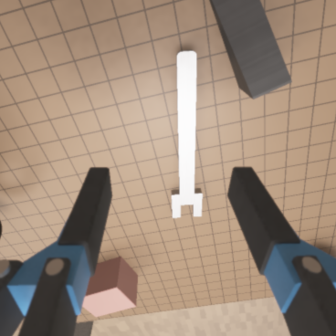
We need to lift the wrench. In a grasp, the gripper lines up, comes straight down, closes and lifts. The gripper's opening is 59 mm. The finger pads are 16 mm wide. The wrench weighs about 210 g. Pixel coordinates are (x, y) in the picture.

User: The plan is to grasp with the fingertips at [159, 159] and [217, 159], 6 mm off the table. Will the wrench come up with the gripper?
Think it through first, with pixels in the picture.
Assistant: Way in: clear.
The fingers overlap it by 3 mm from their tips.
Width at the pads: 15 mm
Once gripped, the pads press on it head-on.
Weight: about 210 g
Center of mass: [186, 155], 3 mm horizontally from the middle of where it's gripped
The pads can hold that.
Answer: Yes.
